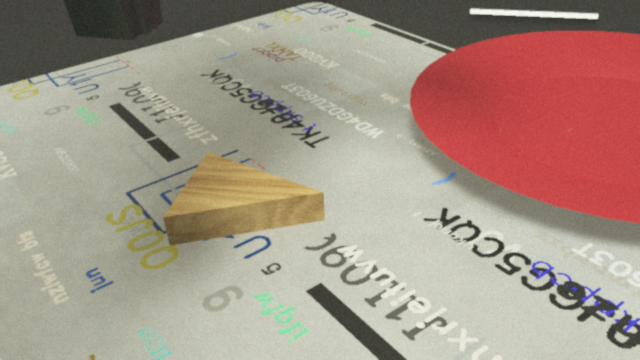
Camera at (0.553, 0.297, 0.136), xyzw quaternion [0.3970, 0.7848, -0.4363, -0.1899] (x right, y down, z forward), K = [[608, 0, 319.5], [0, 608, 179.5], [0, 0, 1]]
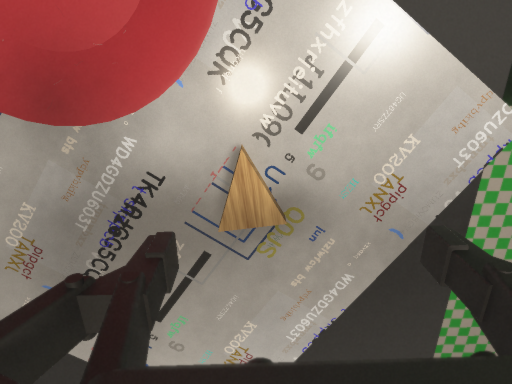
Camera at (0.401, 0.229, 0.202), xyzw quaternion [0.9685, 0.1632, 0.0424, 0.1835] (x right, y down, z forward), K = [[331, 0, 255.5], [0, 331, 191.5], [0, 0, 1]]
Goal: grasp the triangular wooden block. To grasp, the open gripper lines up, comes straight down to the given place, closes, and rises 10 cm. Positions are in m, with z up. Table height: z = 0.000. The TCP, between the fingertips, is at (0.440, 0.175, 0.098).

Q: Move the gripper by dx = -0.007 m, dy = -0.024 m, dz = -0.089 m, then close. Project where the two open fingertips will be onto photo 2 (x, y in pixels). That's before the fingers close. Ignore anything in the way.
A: (185, 203) and (326, 200)

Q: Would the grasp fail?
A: No.

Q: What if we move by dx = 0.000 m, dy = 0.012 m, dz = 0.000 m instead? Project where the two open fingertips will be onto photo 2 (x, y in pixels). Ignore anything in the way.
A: (186, 222) and (439, 216)

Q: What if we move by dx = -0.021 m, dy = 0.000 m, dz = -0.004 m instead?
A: (124, 228) and (368, 222)

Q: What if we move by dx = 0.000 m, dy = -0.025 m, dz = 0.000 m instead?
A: (161, 302) and (391, 296)

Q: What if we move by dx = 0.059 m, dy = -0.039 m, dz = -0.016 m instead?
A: (285, 333) and (473, 328)
